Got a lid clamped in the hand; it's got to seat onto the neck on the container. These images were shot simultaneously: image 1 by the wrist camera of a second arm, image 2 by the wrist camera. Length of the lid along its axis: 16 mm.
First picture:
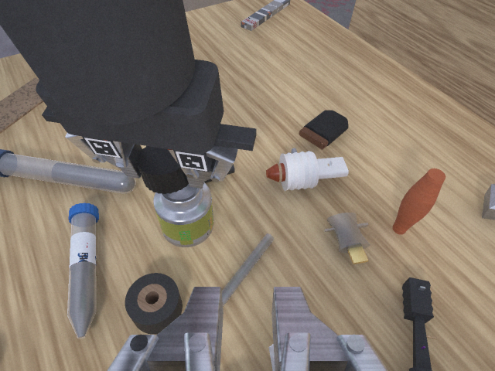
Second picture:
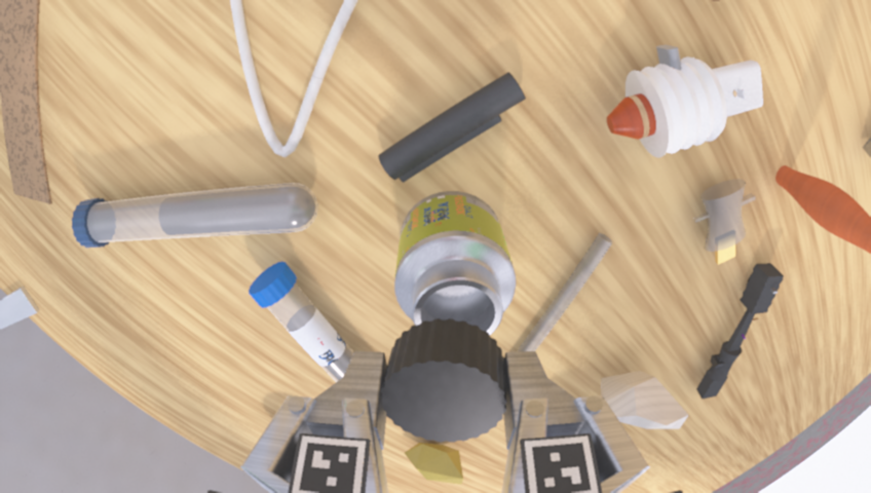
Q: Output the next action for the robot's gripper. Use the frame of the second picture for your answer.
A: Tilt the lid's rear end 6° right and 4° away from the camera, pivoting on its leading end. Move the lid 4.2 mm right and 4.3 mm toward the camera. Then slide it straight on.
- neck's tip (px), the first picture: (180, 186)
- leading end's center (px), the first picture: (169, 175)
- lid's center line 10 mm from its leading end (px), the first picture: (165, 163)
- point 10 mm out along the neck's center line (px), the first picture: (178, 176)
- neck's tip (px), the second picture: (458, 315)
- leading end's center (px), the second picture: (447, 363)
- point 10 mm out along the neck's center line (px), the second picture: (460, 337)
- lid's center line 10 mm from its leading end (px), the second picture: (444, 388)
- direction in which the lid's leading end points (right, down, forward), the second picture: [0.07, -0.44, 0.89]
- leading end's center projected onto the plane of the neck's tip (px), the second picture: (445, 326)
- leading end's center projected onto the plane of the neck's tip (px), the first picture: (172, 190)
